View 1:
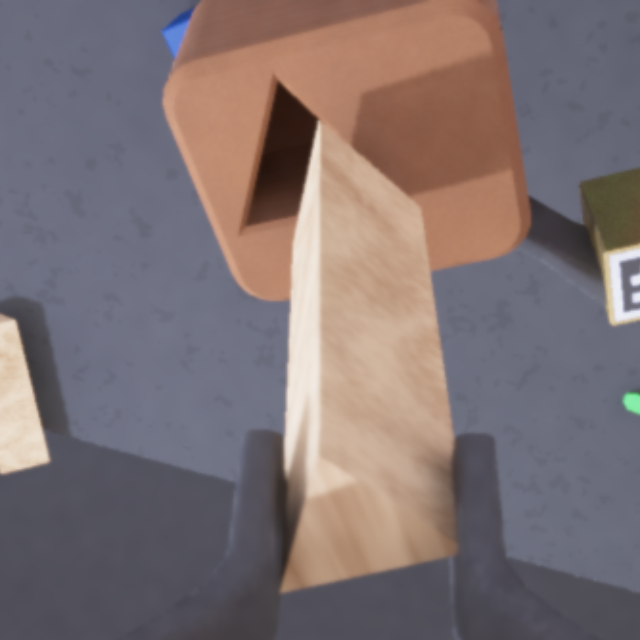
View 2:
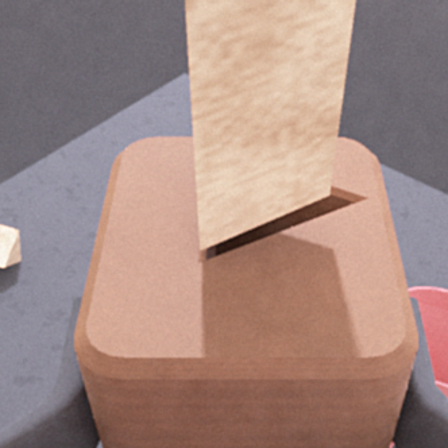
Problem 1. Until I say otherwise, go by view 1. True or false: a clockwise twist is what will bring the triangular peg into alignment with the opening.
True
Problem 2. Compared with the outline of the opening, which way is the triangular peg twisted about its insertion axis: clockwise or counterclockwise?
It's twisted counterclockwise.
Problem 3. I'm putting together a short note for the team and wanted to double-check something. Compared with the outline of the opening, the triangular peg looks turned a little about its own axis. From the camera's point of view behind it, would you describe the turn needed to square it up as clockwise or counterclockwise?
Clockwise
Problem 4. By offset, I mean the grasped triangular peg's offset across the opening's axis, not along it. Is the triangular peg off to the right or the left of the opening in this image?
The right
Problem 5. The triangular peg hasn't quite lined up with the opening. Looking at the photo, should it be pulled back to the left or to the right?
It should be pulled back to the left.
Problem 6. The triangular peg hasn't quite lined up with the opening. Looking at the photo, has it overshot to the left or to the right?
It has overshot to the right.
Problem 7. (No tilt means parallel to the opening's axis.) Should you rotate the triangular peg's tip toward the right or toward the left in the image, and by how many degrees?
Toward the right, 3°
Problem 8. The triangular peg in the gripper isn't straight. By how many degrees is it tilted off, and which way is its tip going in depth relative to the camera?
2°, tip away from the camera
